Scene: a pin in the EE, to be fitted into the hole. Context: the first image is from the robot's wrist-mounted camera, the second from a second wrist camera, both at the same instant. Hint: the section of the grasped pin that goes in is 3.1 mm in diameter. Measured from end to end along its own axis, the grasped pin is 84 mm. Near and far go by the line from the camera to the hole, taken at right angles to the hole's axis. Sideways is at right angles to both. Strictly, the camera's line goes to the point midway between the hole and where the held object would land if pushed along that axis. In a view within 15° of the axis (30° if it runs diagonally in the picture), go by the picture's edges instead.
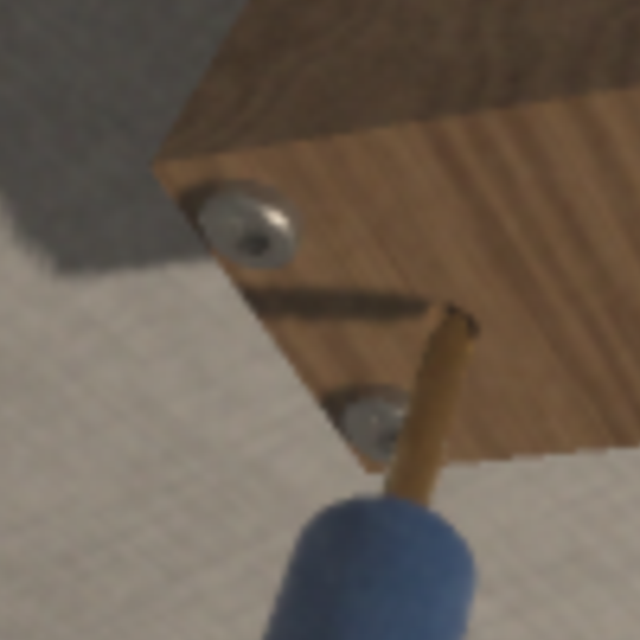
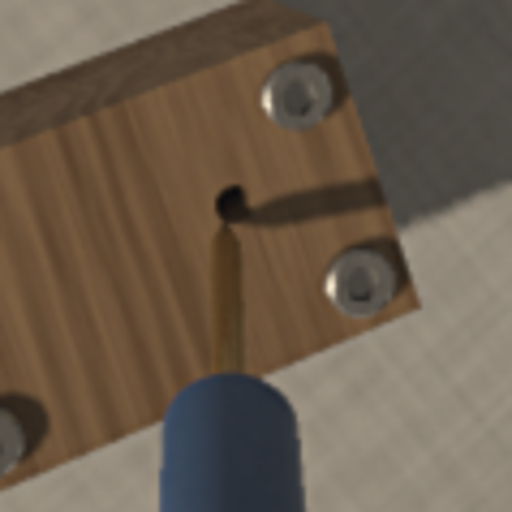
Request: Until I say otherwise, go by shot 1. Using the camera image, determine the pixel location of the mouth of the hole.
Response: [451, 324]
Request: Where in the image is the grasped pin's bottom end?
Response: [459, 311]
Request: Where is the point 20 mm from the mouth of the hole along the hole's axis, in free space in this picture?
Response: [351, 542]
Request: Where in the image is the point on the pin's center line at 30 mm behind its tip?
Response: [388, 558]
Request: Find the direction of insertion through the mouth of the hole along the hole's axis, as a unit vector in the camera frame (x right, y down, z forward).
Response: [0.21, -0.73, 0.65]
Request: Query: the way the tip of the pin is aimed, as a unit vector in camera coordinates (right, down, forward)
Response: [0.00, -0.53, 0.85]
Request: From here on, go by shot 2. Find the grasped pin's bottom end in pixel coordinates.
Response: [224, 223]
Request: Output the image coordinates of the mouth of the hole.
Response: [233, 205]
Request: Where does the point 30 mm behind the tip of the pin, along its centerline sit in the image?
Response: [230, 419]
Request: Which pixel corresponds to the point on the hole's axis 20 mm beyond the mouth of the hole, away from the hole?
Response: [289, 259]
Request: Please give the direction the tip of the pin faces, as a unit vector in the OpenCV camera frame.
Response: [0.00, -0.29, 0.96]
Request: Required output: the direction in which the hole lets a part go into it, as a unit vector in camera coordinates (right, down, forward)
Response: [-0.22, -0.01, 0.98]
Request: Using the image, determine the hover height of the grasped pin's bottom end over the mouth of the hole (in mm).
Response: 0.2 mm
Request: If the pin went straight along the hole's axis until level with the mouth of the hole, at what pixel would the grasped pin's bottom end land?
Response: [224, 222]
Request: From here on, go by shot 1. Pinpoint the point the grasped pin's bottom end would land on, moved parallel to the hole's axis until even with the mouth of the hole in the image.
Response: [461, 308]
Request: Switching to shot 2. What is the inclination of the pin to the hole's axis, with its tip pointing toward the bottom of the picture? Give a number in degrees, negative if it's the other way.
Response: -16
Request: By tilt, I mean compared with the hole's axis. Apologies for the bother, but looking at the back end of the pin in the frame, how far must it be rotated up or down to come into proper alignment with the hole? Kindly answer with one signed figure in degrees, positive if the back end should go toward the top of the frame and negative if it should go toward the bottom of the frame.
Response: +16°
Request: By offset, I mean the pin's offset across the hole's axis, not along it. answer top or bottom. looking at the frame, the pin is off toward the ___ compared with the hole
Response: bottom
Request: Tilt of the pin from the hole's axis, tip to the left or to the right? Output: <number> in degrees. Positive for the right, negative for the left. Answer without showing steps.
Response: 12
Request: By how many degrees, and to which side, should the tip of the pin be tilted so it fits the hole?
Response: 12° to the left
